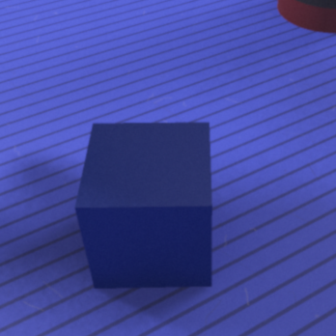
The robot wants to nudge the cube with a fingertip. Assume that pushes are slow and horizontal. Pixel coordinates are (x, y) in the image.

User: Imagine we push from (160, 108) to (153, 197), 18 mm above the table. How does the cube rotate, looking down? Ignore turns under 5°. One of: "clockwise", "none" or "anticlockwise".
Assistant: none
